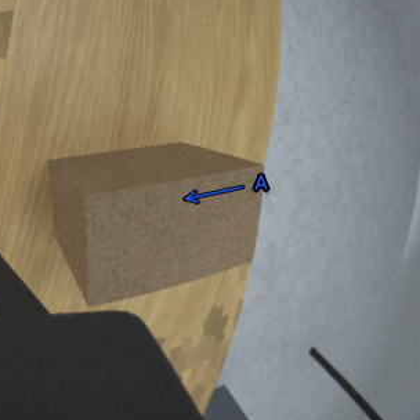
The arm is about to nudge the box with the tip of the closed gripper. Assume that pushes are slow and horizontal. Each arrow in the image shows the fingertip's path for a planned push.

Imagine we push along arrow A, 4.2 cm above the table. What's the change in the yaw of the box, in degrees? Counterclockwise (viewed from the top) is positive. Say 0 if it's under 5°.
0
